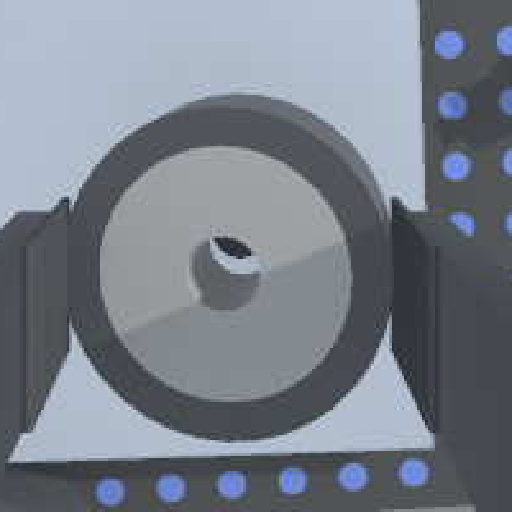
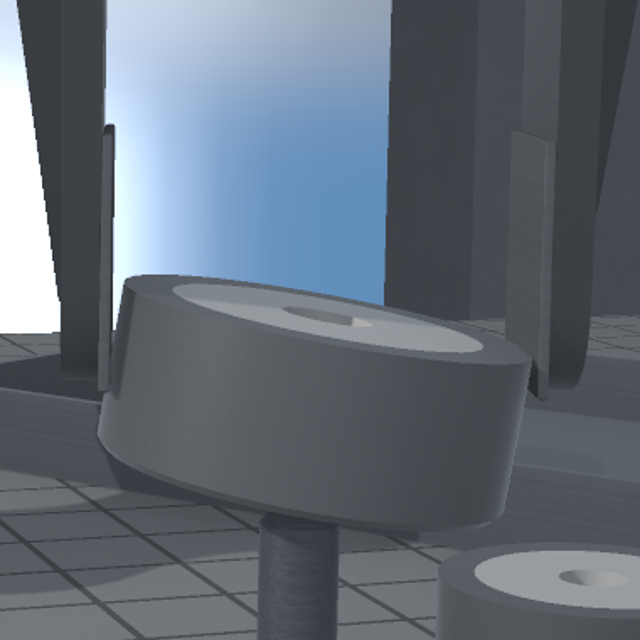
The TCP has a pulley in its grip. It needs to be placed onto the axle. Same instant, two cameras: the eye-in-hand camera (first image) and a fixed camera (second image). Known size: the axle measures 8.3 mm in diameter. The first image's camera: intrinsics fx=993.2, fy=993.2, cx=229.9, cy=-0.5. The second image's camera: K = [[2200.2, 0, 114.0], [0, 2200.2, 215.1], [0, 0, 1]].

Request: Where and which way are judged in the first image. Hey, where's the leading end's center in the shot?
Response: (242, 241)
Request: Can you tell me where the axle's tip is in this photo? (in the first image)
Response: (240, 231)
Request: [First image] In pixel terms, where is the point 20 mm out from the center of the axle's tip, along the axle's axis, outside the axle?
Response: (241, 269)
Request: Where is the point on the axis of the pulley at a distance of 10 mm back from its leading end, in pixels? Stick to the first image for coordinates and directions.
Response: (231, 259)
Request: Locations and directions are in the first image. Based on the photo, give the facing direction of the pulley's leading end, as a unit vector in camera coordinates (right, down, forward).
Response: [0.16, 0.00, 0.99]
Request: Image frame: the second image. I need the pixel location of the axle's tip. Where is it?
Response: (299, 516)
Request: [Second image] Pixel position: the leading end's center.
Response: (297, 475)
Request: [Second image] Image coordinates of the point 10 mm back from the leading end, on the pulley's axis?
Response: (315, 381)
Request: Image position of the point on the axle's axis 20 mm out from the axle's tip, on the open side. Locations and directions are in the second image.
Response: (303, 323)
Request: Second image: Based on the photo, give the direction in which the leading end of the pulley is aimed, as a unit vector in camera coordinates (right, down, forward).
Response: [-0.17, 0.98, 0.09]
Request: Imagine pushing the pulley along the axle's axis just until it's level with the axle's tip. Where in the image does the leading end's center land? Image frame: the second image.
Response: (297, 515)
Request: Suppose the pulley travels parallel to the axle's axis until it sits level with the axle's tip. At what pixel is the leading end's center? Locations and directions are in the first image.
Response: (241, 234)
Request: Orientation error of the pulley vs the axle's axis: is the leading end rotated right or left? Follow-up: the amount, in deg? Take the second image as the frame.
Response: 9° left
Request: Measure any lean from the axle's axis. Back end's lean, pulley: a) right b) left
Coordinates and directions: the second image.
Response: a
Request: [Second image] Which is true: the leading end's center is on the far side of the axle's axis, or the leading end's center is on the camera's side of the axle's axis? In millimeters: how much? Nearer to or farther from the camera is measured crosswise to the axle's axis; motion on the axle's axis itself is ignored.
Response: 0.5 mm to the far side
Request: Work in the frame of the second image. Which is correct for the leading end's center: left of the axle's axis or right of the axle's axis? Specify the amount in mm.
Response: 0.3 mm left
